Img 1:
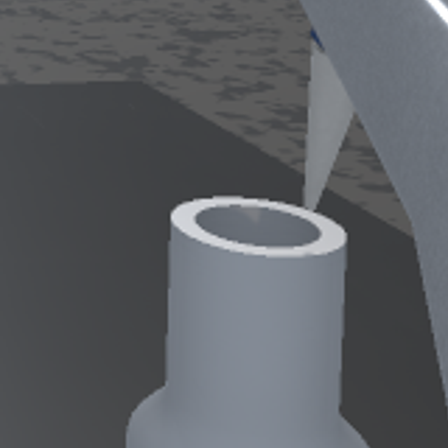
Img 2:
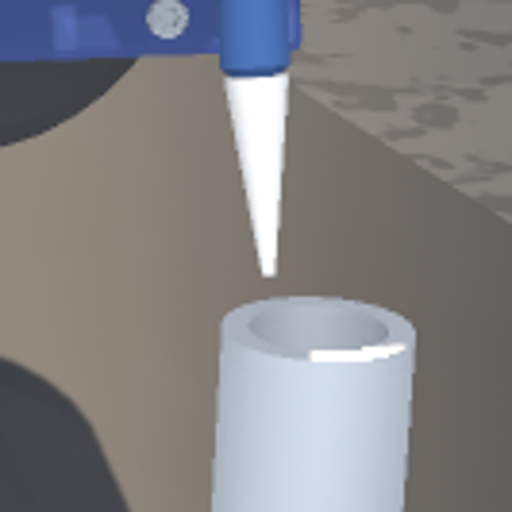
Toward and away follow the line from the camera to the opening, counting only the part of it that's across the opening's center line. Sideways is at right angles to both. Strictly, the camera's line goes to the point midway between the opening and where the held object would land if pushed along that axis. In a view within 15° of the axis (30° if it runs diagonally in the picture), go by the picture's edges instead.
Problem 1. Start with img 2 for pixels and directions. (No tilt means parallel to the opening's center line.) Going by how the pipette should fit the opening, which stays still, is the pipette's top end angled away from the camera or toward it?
The top end is angled 13.2 degrees away from the camera.

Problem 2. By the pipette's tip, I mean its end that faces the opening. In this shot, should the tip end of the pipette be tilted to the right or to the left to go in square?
It should be tilted to the left.

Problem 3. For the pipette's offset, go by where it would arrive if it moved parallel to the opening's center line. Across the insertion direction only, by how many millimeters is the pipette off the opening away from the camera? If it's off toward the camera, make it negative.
+3.8 mm

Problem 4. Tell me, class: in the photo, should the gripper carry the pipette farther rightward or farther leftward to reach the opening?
It should carry it farther rightward.

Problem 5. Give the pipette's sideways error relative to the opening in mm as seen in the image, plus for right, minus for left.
-5.3 mm
